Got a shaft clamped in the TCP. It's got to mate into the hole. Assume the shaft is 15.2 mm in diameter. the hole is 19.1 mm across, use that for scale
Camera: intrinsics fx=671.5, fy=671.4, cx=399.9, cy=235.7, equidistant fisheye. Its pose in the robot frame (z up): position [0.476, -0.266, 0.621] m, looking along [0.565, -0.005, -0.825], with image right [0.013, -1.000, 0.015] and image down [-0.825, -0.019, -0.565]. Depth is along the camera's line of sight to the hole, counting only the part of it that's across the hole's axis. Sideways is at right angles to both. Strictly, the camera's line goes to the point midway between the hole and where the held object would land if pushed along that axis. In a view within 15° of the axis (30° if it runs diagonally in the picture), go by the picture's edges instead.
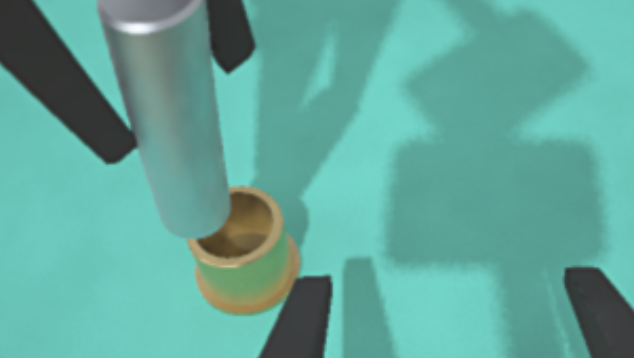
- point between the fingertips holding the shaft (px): [179, 103]
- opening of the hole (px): [233, 224]

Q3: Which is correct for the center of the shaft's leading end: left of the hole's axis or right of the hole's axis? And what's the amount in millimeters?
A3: 7 mm left

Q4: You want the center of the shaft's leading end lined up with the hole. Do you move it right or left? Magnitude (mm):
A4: 7 mm right
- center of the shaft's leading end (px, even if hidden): [194, 208]

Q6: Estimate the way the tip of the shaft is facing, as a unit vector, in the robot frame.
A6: [0.11, 0.13, -0.99]
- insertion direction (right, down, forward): [-0.01, 0.56, 0.83]

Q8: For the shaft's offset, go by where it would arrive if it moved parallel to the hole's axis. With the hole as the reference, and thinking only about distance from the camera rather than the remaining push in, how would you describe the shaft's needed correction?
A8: Further from the camera

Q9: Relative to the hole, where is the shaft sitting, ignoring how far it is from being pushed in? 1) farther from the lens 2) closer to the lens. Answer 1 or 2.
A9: 2

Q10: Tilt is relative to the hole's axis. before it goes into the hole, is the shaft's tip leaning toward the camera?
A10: no

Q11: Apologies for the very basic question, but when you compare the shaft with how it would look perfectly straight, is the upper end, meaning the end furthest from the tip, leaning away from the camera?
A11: No

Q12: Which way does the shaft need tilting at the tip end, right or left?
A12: Right

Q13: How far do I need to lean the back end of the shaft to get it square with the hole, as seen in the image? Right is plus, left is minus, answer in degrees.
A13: -4°

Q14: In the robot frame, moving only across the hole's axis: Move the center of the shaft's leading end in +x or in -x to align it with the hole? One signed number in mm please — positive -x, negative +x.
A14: -9
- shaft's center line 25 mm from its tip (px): [178, 137]
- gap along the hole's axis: 18 mm

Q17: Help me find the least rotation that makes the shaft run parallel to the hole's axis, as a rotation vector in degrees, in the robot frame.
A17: [-7, 6, 0]

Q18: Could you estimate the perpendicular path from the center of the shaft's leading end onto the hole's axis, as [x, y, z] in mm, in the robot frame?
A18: [8.5, -3.6, 0.0]
